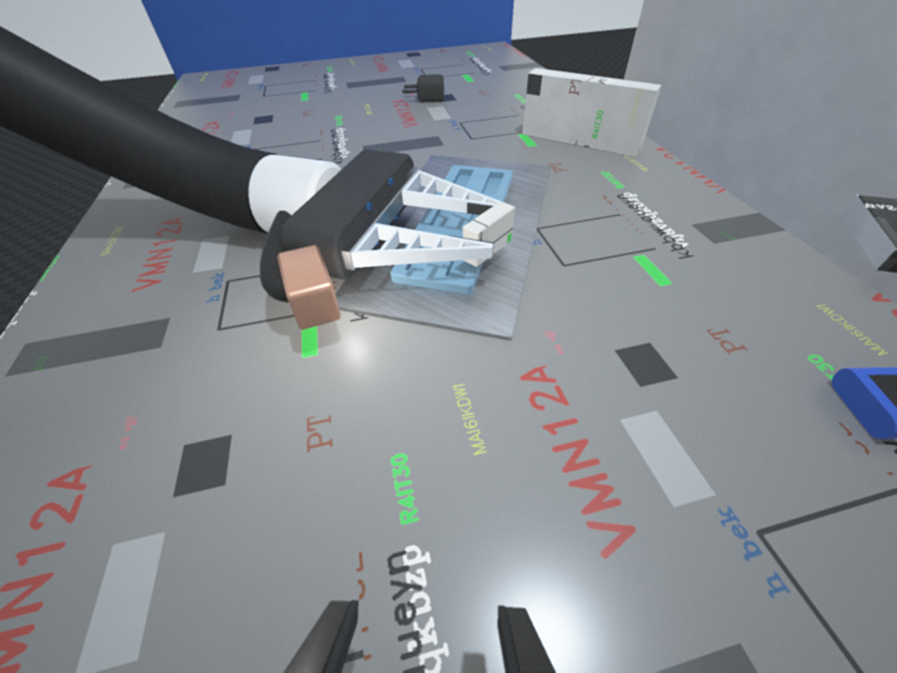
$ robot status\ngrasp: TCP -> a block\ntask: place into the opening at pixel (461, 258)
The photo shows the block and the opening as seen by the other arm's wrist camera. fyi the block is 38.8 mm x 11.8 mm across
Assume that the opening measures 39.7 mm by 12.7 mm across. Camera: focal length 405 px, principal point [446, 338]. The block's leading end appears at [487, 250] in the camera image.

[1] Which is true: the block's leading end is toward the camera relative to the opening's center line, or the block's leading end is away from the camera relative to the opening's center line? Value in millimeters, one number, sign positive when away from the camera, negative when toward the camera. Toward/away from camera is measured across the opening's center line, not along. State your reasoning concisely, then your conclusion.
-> Leading end at [487, 250], opening at [461, 258]
Gap along the axis ≈ 2.0 mm
Pushed straight in, it lands at [487, 253]
Its miss has a component of 6.0 px away from the camera
Scale that way ≈ 0.89 px/mm
Offset = 6.0 / 0.89 = 6.7 mm
Final answer: 6.7

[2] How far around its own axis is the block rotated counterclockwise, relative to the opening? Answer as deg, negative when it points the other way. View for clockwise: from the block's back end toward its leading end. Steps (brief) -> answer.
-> Across its leading end, its midline runs from [481, 247] to [493, 253]
Matched to the opening, that would run from [480, 249] to [495, 251]
So it's rolled about 26° clockwise
Final answer: -26

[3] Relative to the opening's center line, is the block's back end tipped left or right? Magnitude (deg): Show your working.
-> Leading end at [487, 250]
20 mm back along its center line: [489, 224]
If it were straight, that would be at [489, 224]
The difference has a component of 0.1 px right
At about 1.57 px/mm, that's 0.1 / 1.57 = 0.1 mm
Its back end leans asin(0.1 / 20) = 0° that way
Final answer: 0 deg

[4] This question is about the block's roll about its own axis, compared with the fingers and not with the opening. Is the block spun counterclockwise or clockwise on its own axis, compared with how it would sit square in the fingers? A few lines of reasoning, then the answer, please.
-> Across its leading end, its midline runs from [481, 247] to [493, 253]
Square in the fingers, that would run from [480, 249] to [495, 251]
So it's rolled about 23° clockwise
Final answer: Clockwise
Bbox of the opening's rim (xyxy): [444, 241, 477, 278]
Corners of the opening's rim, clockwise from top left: [459, 241], [477, 243], [463, 278], [444, 275]
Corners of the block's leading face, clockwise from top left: [464, 260], [498, 235], [510, 240], [476, 266]
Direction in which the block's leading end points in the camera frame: [0.03, 0.68, 0.74]
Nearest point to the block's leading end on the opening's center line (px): [461, 256]
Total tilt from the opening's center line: 0 deg
